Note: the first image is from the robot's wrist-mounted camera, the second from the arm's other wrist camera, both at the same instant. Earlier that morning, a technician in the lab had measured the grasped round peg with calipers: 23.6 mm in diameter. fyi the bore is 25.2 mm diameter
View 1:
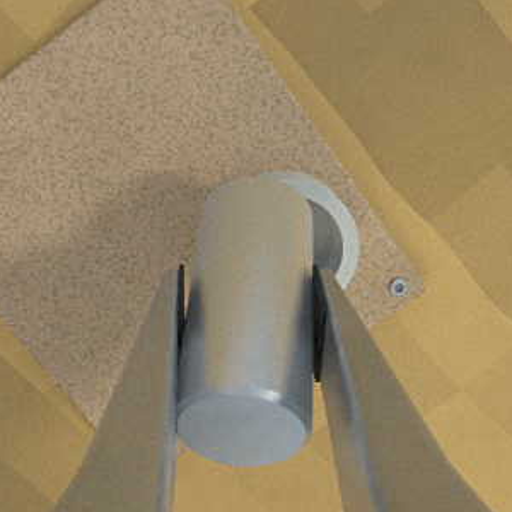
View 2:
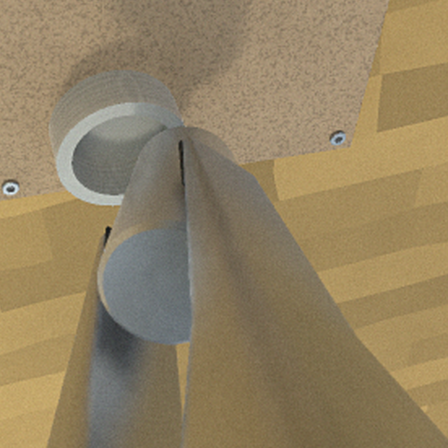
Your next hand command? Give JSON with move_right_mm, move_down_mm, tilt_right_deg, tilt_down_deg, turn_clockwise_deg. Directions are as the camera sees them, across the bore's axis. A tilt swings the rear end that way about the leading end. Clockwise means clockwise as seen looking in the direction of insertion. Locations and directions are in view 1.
{"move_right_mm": 8.0, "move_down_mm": 10.0, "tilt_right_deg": 6, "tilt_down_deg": -29, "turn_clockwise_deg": 0}
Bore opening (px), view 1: (287, 250)
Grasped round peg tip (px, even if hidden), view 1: (256, 216)
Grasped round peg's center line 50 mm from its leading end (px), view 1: (242, 417)
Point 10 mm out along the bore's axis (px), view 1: (293, 262)
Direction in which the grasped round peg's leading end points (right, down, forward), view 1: [0.09, -0.71, 0.70]
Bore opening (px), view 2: (124, 156)
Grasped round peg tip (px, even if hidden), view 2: (186, 173)
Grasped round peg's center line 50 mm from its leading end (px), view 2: (167, 278)
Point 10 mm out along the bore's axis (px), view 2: (133, 186)
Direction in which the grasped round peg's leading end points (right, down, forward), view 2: [0.13, -0.34, 0.93]
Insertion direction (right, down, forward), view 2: [-0.22, -0.67, 0.71]
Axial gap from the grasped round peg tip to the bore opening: 9.1 mm
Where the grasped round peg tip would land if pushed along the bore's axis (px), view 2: (176, 147)
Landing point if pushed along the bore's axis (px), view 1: (253, 207)
